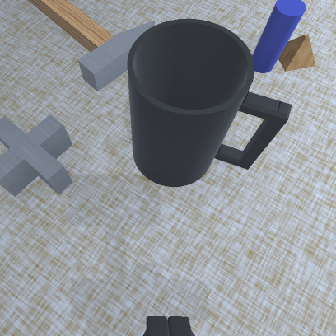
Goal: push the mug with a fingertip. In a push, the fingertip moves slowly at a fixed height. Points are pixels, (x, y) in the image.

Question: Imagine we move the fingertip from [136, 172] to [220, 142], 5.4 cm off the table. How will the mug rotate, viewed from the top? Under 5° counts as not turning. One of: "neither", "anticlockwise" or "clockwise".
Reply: anticlockwise
